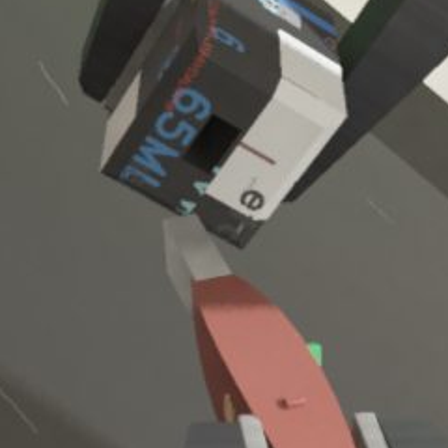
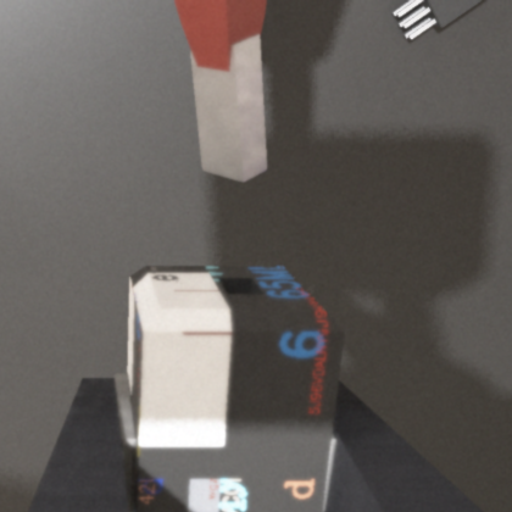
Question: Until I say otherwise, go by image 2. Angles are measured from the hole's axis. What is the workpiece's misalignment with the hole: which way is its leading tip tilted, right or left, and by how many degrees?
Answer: Right, 7.7 degrees
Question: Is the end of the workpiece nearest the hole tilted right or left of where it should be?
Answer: right
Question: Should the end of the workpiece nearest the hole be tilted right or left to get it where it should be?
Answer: left
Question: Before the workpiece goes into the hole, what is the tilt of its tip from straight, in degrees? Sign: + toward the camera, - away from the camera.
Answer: -15.0°
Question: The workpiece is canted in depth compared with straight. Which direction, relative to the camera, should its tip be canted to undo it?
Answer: Toward the camera
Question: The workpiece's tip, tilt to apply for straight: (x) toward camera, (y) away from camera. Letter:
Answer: x
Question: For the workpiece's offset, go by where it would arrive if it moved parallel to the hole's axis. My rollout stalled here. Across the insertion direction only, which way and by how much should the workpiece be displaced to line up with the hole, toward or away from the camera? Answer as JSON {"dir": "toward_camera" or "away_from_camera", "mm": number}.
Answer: {"dir": "toward_camera", "mm": 6.1}
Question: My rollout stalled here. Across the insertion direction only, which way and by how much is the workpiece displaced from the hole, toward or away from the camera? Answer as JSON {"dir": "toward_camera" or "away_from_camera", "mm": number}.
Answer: {"dir": "away_from_camera", "mm": 6.1}
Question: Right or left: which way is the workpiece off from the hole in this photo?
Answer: It's off to the left.
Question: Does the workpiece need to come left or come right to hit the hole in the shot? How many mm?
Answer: Right, 1.5 mm
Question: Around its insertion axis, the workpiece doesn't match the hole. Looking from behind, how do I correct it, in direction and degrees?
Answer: Clockwise by 35.2°
